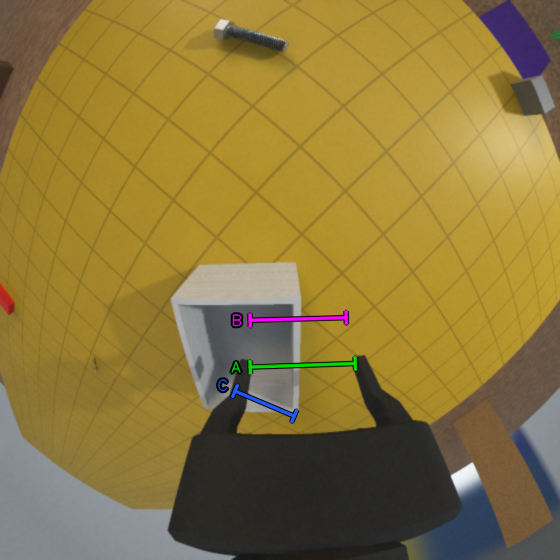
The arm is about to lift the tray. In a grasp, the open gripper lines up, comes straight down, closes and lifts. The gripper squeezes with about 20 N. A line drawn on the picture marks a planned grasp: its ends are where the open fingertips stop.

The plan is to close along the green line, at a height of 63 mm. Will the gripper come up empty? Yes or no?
Yes

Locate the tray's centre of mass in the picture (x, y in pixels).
(248, 336)
